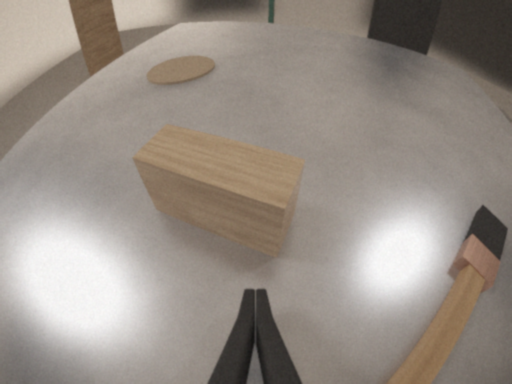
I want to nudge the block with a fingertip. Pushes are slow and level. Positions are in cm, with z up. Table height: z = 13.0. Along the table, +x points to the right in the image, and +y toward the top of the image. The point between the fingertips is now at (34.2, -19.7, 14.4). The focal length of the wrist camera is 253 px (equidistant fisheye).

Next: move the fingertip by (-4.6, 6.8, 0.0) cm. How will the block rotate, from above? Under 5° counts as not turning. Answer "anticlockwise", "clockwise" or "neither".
clockwise

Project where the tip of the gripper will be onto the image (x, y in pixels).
(184, 195)

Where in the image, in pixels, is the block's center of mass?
(218, 188)

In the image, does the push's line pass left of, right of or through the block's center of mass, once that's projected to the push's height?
Left of it

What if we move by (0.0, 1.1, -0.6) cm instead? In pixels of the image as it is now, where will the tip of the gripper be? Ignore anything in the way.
(255, 286)
